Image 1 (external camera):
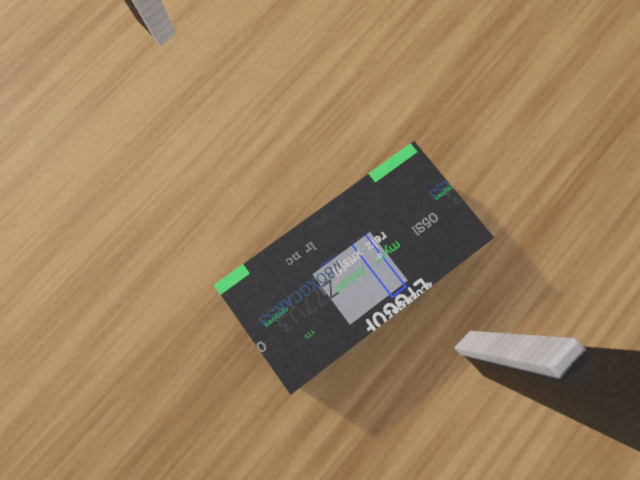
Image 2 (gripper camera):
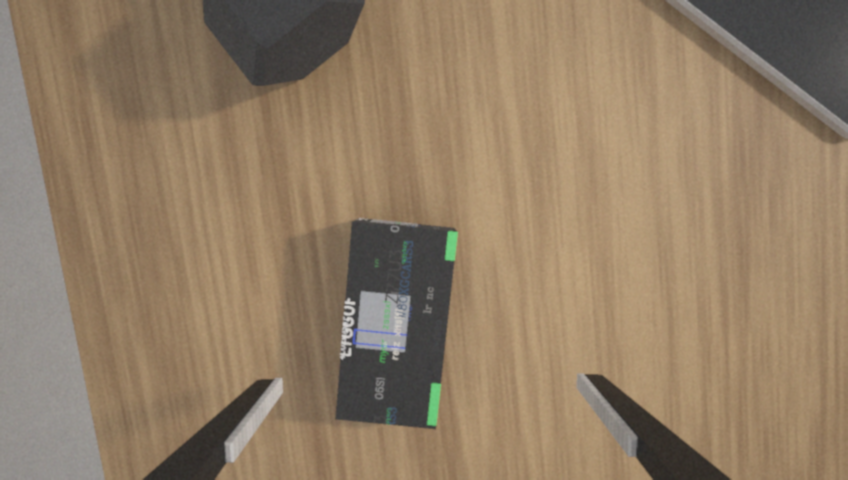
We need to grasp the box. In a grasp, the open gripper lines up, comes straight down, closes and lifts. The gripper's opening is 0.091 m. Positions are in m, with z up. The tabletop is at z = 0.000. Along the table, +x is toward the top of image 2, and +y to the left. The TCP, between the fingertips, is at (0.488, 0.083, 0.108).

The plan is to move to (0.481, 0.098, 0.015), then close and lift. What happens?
It's held firmly, and lifts cleanly.

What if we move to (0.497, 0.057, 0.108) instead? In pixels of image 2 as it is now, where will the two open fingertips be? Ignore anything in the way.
(365, 357) and (661, 353)

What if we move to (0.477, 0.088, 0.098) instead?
(279, 403) and (550, 399)
